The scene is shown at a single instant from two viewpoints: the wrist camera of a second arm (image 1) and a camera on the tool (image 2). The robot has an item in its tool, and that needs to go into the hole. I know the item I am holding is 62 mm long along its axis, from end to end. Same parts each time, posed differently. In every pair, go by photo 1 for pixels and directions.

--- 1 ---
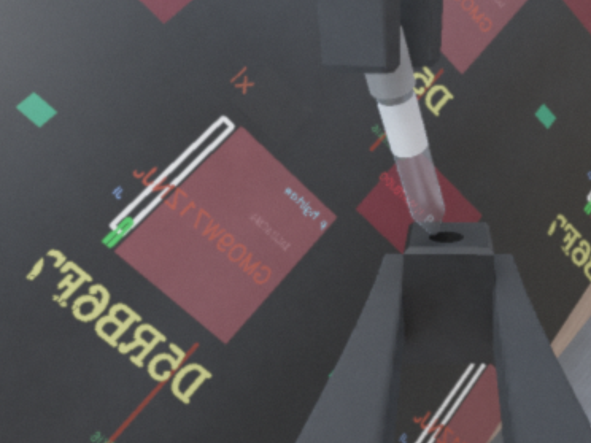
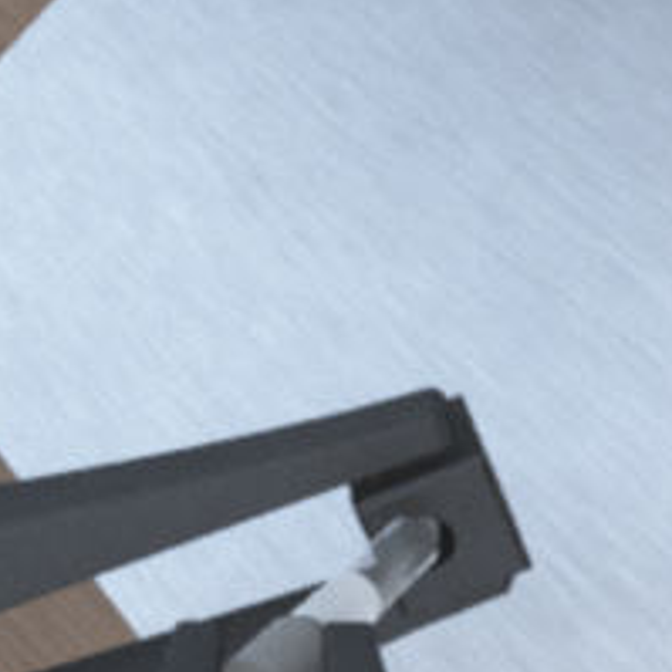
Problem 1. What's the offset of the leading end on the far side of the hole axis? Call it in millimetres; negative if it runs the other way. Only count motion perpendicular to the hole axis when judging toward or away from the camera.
2

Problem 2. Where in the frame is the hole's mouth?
[446, 237]

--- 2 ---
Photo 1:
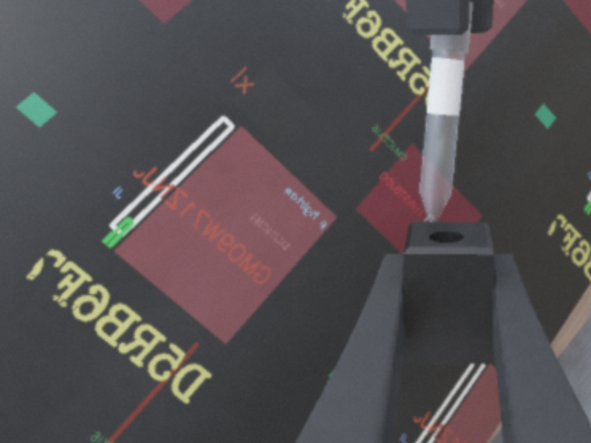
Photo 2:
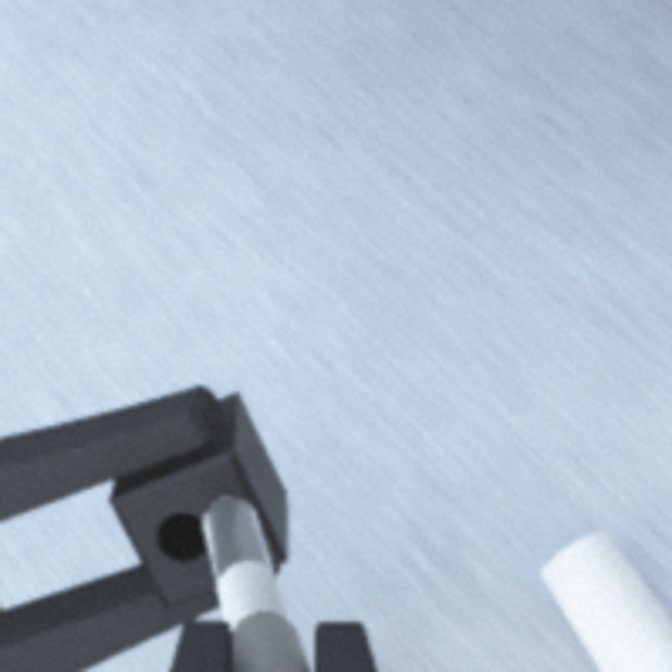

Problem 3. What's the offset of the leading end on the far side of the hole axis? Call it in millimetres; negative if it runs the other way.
10

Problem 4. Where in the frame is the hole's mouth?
[446, 237]
